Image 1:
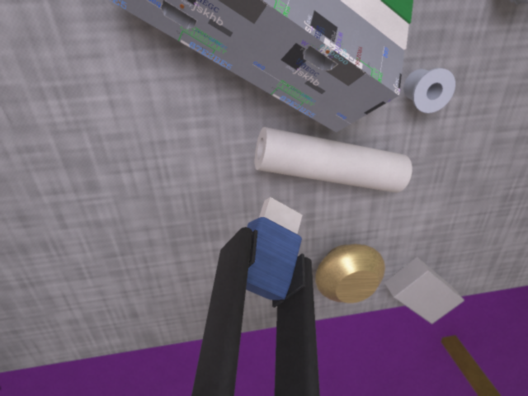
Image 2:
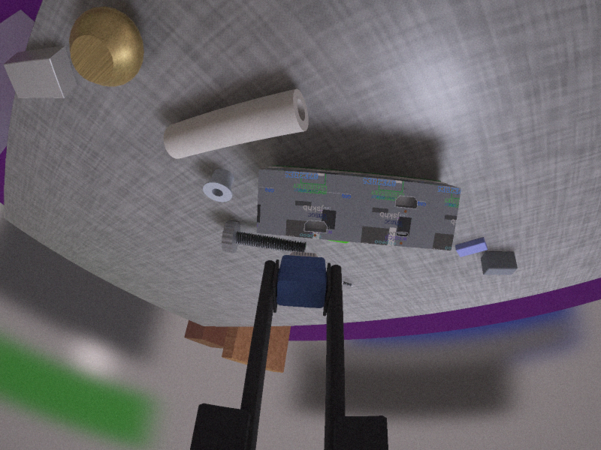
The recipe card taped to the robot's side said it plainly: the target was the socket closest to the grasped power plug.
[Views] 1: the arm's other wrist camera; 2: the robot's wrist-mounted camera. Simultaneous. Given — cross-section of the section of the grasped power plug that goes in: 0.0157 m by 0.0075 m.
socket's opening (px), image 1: [318, 59]
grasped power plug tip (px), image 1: [281, 208]
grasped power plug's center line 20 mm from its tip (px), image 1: [267, 254]
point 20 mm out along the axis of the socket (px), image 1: [310, 92]
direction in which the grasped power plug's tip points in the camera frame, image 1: [0.28, -0.85, 0.45]
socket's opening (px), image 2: [315, 226]
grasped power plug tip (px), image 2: [303, 259]
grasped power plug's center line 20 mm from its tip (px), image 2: [302, 278]
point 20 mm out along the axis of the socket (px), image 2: [313, 233]
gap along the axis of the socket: 7.74 cm
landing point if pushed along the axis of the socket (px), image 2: [315, 224]
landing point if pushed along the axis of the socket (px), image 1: [316, 62]
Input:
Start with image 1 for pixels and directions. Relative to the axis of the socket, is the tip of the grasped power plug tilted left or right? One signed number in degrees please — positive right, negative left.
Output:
3
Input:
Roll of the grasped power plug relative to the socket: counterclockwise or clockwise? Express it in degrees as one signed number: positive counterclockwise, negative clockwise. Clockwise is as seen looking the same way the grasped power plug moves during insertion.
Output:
0
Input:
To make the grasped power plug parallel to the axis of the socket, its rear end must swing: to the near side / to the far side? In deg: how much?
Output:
far side, 6°
